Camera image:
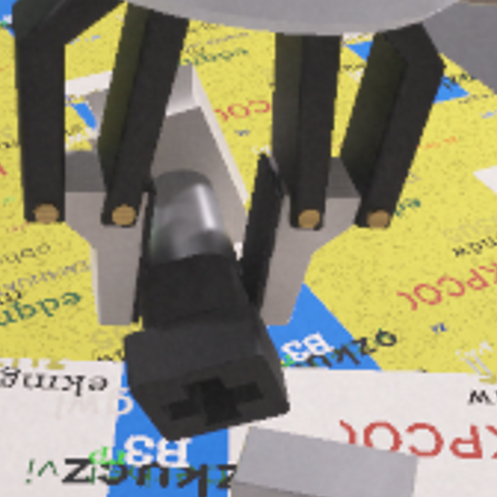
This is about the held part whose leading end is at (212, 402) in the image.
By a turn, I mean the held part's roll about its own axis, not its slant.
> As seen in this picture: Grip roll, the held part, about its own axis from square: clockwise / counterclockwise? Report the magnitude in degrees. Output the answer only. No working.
26 degrees counterclockwise

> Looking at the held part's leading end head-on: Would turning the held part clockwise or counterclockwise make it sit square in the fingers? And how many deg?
26 degrees clockwise
